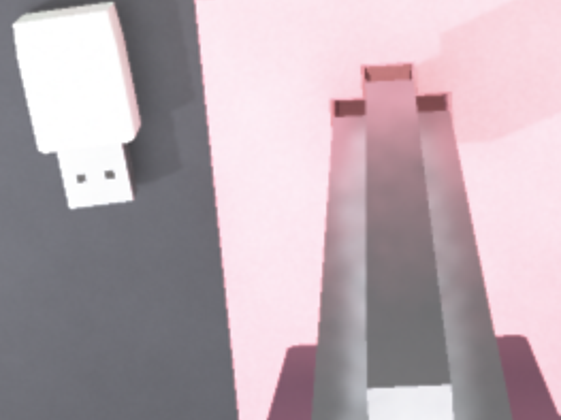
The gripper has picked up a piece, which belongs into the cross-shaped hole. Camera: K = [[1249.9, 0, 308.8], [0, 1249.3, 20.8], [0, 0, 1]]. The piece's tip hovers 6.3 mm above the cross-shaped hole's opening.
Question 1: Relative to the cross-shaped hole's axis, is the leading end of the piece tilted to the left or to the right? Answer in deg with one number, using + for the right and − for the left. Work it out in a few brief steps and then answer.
Leading end at [392, 136]
50 mm back along its center line: [403, 303]
If it were straight, that would be at [402, 304]
The difference has a component of 1.6 px to the right
At about 9.58 px/mm, that's 1.6 / 9.58 = 0.2 mm
Its rear end leans asin(0.2 / 50) = 0° that way
Answer: 0
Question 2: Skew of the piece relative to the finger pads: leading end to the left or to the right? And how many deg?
0 deg
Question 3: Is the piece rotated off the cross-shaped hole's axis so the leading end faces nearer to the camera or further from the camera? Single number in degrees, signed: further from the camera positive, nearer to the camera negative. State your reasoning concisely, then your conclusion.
Leading end at [392, 136]
50 mm back along its center line: [403, 303]
If it were straight, that would be at [402, 304]
The difference has a component of 1.0 px nearer to the camera
At about 8.65 px/mm, that's 1.0 / 8.65 = 0.1 mm
Its rear end leans asin(0.1 / 50) = 0° that way
Answer: 0
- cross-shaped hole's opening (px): [391, 121]
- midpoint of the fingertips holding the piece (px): [407, 358]
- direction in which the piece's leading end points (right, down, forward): [0.04, -0.26, 0.96]
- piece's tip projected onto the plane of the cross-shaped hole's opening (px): [391, 121]
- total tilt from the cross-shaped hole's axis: 0 deg
